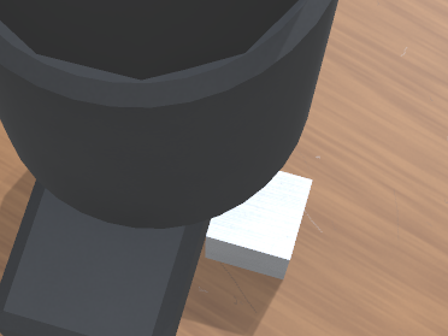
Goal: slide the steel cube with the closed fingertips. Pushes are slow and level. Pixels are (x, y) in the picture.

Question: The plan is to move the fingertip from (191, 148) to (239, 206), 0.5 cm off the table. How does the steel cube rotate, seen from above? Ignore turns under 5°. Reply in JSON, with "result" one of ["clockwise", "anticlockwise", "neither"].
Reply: {"result": "clockwise"}
